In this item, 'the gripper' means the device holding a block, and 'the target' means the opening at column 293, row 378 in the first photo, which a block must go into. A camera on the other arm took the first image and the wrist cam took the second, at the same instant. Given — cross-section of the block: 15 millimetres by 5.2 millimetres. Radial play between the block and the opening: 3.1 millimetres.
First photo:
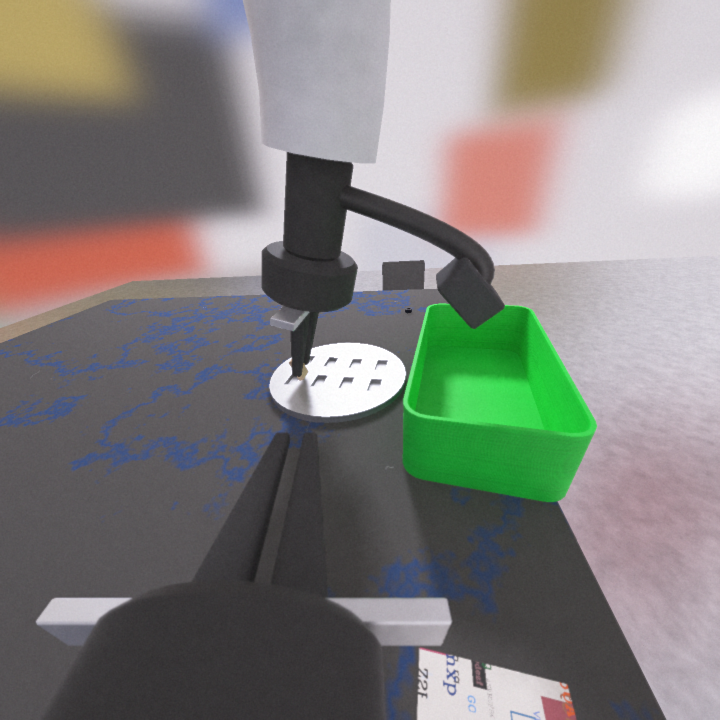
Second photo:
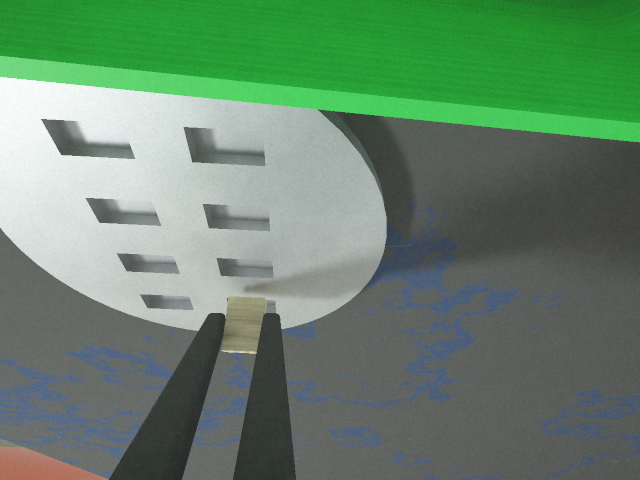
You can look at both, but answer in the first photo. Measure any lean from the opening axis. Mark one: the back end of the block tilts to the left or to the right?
left
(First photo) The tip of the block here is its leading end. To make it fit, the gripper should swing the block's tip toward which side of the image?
Left
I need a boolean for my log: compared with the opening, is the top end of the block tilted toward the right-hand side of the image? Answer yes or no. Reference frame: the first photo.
no
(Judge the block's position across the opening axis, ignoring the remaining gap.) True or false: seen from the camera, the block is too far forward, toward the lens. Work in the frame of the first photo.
True
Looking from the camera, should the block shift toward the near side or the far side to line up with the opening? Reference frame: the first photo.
Far side
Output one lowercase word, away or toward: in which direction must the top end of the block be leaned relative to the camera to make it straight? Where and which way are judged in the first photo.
toward
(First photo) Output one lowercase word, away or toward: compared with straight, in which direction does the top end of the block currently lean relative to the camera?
away
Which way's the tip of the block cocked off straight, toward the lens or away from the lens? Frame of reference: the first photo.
Toward
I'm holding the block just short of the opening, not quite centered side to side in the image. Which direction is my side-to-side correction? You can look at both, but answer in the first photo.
Leftward.
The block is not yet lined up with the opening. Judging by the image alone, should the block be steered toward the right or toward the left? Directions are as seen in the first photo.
Toward the left
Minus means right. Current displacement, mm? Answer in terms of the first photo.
-10.7 mm
